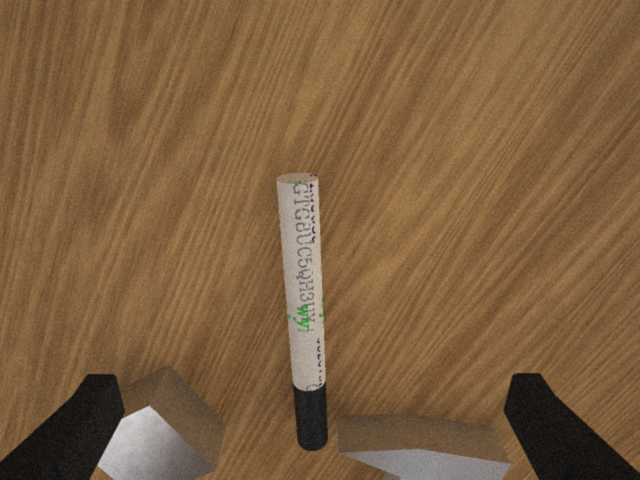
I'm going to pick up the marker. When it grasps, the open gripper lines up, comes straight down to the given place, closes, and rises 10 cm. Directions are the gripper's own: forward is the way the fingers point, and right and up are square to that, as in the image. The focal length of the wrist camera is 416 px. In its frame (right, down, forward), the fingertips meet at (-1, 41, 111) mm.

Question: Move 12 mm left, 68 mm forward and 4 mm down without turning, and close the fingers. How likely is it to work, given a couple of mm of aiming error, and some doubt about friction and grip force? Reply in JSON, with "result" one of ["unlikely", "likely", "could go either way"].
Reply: {"result": "could go either way"}

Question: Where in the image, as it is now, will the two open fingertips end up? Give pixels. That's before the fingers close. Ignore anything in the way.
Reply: (163, 280) and (409, 280)

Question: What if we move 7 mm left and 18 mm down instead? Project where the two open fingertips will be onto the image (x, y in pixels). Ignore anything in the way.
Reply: (110, 442) and (471, 441)

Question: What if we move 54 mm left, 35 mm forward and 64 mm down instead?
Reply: (53, 450) and (308, 449)

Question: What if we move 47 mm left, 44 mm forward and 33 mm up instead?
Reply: (15, 215) and (328, 216)
